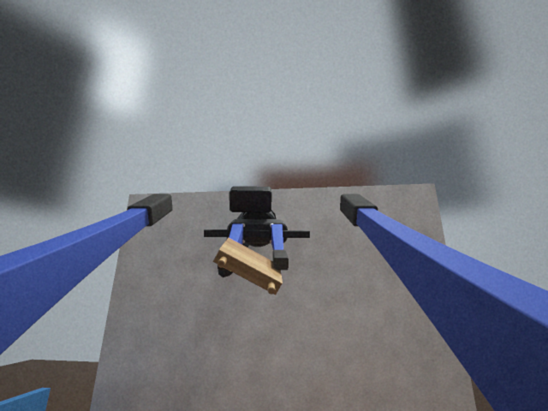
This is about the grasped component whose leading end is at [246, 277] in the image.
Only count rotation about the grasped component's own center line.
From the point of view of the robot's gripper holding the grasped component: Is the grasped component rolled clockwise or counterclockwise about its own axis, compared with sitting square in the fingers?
counterclockwise
